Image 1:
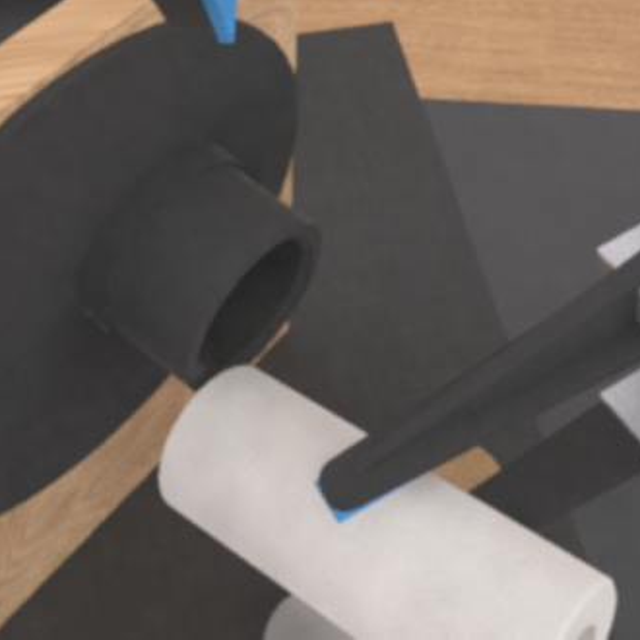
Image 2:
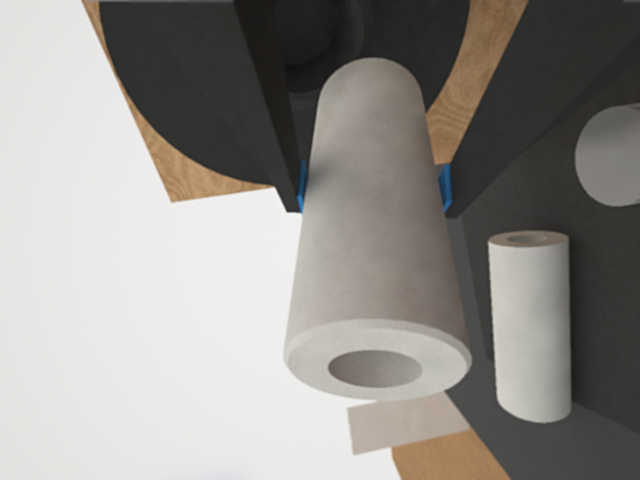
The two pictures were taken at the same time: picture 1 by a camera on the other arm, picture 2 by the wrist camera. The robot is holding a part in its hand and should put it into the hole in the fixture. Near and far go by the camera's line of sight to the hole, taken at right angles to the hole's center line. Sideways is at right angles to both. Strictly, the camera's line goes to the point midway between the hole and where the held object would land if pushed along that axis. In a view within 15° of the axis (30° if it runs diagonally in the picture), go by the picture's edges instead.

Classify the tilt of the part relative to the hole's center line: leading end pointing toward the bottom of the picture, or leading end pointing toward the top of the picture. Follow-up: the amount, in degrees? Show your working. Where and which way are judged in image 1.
Leading end at (216, 437)
50 mm back along its center line: (371, 538)
If it were straight, that would be at (371, 565)
The difference has a component of 23.2 px toward the top of the picture
At about 4.42 px/mm, that's 23.2 / 4.42 = 5.2 mm
Its back end leans asin(5.2 / 50) = 6° that way, so its leading end points toward the bottom of the picture
Final answer: down, 6°

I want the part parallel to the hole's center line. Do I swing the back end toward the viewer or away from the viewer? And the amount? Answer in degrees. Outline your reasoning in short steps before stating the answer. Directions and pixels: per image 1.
If it were straight, the part would be seen about 72° from end-on
It's seen about 58° from end-on
Its back end leans 72 - 58 = 14° toward the viewer, so its leading end points away from the viewer
Final answer: away, 14°
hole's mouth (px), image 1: (257, 308)
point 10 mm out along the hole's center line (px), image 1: (287, 331)
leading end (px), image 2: (369, 109)
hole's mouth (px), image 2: (301, 41)
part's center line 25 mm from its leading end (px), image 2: (370, 148)
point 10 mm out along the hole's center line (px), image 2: (306, 54)
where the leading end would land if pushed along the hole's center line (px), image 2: (364, 98)
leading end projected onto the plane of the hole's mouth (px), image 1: (194, 418)

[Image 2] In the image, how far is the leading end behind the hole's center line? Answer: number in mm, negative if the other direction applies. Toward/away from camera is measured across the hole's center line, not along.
+31.9

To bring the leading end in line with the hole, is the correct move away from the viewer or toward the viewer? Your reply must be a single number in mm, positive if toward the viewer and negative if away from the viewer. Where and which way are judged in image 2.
+31.9
